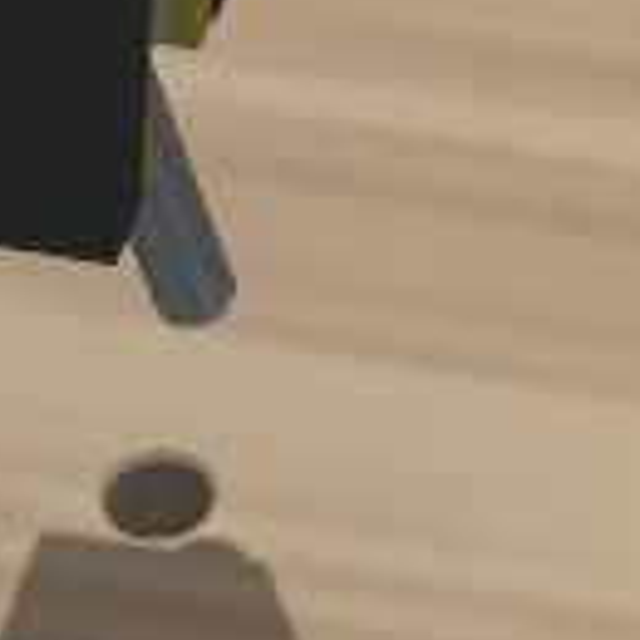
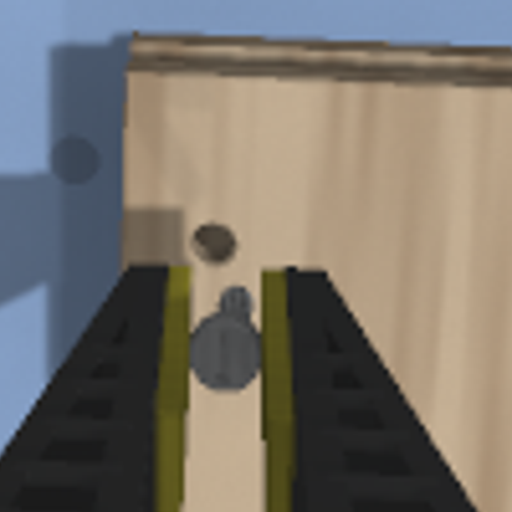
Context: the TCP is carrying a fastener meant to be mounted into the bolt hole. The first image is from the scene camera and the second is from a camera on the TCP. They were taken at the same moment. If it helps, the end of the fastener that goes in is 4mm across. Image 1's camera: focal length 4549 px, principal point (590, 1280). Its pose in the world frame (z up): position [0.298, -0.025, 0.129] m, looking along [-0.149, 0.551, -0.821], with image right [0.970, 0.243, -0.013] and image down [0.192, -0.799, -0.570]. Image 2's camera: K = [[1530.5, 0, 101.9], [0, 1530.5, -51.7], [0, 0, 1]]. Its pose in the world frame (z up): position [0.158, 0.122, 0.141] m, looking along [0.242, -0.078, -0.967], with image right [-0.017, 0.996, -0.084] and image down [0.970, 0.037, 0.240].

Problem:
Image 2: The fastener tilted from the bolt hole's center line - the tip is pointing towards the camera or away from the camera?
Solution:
away
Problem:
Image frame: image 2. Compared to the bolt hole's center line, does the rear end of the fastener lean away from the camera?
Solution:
no
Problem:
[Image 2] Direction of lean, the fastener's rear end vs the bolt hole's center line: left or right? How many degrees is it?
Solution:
left, 4°
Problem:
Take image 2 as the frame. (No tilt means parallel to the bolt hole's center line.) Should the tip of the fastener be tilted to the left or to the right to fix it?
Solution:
The tip should be tilted to the left.
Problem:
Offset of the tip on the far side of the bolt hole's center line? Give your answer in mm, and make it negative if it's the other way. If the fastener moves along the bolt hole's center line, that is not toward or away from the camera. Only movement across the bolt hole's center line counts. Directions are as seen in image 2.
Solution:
2.1
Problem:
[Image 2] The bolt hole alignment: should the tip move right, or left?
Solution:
left
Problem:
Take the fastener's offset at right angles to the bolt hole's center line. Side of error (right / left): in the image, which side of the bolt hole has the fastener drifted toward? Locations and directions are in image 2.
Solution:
Right
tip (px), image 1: (197, 300)
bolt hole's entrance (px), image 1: (157, 494)
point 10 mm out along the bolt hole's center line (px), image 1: (137, 341)
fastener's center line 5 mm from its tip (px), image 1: (167, 222)
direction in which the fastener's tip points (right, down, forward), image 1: [0.21, 0.54, 0.81]
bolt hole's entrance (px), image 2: (212, 245)
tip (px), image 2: (236, 301)
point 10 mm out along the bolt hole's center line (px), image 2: (210, 282)
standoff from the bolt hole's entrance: 10.3 mm
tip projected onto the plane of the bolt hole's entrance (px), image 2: (236, 262)
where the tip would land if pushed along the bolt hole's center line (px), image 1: (215, 457)
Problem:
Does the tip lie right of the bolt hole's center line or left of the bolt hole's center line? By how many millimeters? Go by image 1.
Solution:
right, 3.0 mm
